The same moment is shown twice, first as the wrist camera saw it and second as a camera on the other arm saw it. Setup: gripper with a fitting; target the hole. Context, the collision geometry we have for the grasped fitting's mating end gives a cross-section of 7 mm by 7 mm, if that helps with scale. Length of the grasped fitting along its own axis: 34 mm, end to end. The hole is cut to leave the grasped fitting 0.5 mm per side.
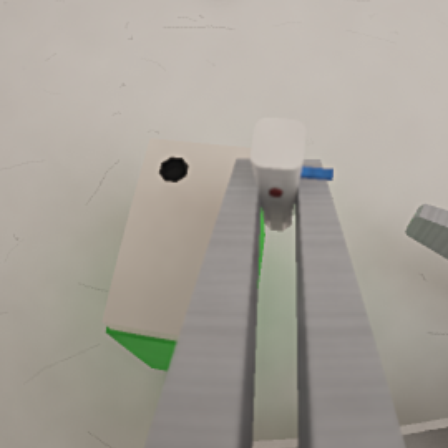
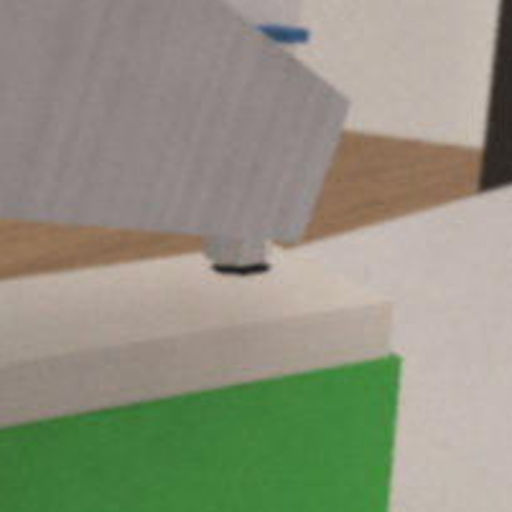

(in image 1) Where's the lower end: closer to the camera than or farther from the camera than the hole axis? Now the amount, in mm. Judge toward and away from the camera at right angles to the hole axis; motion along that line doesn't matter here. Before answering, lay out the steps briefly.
Image 1: lower end at (278, 218), hole at (173, 169)
Image 2: lower end at (238, 257), hole at (240, 267)
Let g be the gap along the axis, d the offset away from image 1's camera, and s the offset to the right in image 1
s ≈ 25.2 mm
In image 1 it looks -19.5 mm out along the axis: 0.54 g + 0.83 d - 0.13 s = -19.5
In image 2 it looks 1.1 mm out along the axis: 0.96 g + 0.19 d - 0.18 s = 1.1
Solving: g = 11.2 mm, d = -26.8 mm
So: closer, 26.8 mm

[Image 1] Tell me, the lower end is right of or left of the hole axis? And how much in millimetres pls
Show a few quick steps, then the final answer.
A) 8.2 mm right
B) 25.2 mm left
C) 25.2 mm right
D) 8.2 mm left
Lower end at (278, 218), hole at (173, 169)
Gap along the axis ≈ 11.3 mm
Pushed straight in, it lands at (278, 237)
Its miss has a component of 90.4 px right
Scale that way ≈ 3.59 px/mm
Offset = 90.4 / 3.59 = 25.2 mm
So: C

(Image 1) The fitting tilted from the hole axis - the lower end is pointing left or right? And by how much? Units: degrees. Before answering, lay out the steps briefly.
Lower end at (278, 218)
30 mm back along its center line: (278, 153)
If it were straight, that would be at (279, 153)
The difference has a component of 0.5 px left
At about 4.99 px/mm, that's 0.5 / 4.99 = 0.1 mm
Its top leans asin(0.1 / 30) = 0° that way
So: 0 degrees
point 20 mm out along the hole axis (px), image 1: (161, 129)
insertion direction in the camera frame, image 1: [0.01, 0.60, 0.80]
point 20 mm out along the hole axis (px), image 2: (243, 120)
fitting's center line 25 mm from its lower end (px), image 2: (242, 12)
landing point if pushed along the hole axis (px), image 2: (236, 354)
